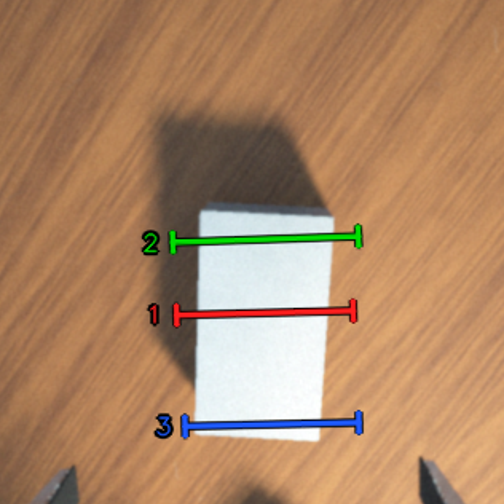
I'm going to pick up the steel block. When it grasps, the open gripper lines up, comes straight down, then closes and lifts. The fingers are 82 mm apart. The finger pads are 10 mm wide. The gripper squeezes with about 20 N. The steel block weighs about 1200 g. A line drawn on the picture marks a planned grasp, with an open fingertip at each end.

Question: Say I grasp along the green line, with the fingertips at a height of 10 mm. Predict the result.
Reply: It swings in the fingers, since they grip too far from its center of mass.
